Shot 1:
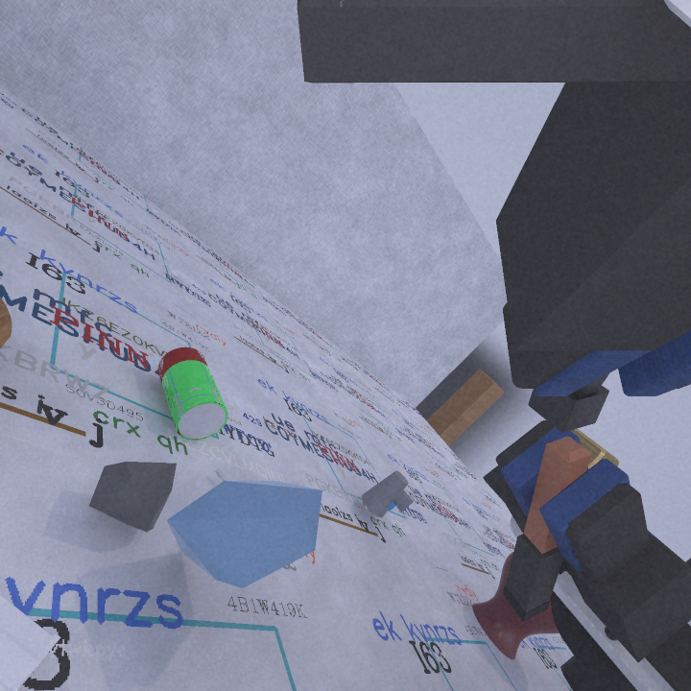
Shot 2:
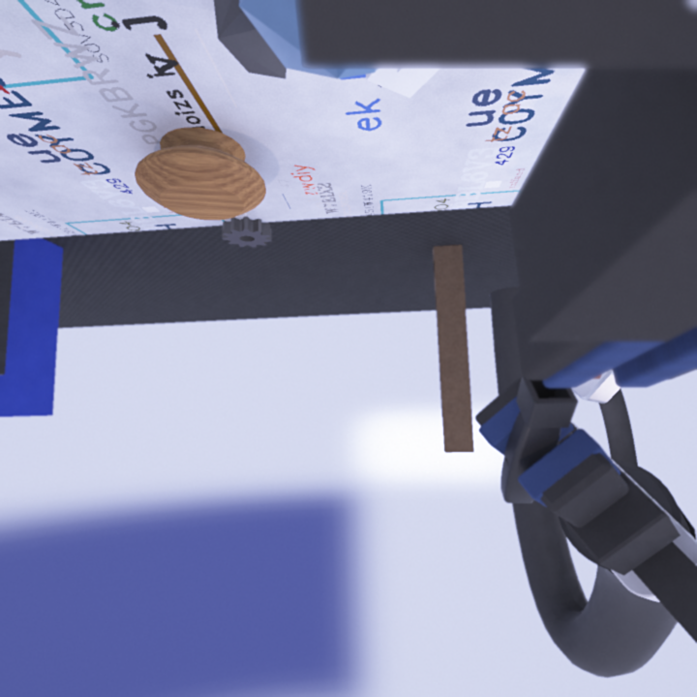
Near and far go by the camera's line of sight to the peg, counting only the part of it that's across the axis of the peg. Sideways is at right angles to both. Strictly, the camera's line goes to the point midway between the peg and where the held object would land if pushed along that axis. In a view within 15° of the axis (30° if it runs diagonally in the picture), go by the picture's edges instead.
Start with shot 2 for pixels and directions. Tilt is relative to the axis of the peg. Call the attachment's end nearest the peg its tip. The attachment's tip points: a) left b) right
a
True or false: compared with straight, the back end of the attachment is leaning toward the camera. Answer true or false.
true
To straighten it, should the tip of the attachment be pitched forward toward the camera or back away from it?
The tip should be pitched forward toward the camera.
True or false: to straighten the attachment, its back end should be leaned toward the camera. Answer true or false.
false
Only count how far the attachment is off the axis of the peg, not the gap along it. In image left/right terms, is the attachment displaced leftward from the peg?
Yes
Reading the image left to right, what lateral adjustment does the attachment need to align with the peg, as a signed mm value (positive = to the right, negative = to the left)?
+4.0 mm
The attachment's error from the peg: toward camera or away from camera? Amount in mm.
Away from camera, 5.5 mm.
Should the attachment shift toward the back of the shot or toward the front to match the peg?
Toward the front
